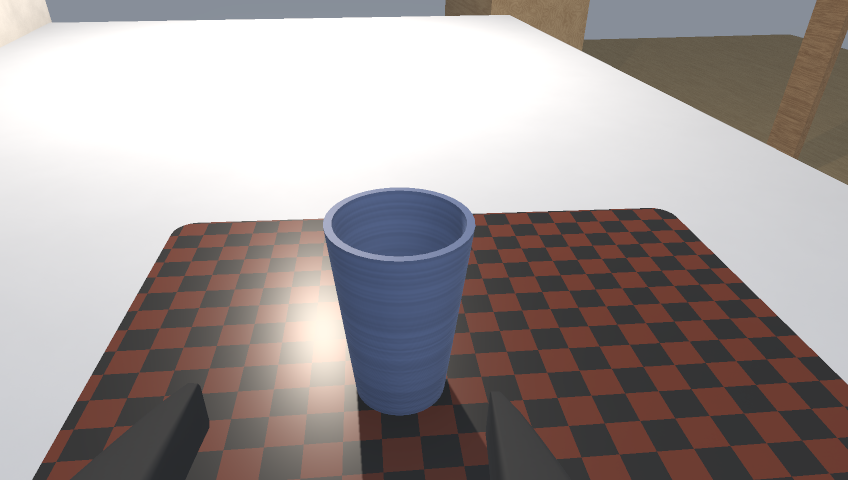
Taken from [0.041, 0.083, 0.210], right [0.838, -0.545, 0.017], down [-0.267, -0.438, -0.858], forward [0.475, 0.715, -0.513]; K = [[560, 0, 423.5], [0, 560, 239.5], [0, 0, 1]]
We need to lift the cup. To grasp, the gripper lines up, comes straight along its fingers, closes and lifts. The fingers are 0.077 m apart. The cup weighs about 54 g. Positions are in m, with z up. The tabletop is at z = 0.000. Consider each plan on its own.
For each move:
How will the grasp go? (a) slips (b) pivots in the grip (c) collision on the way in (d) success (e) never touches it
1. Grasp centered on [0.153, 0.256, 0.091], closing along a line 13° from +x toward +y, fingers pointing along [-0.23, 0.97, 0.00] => d
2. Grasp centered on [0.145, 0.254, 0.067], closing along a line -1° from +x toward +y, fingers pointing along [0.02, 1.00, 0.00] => d
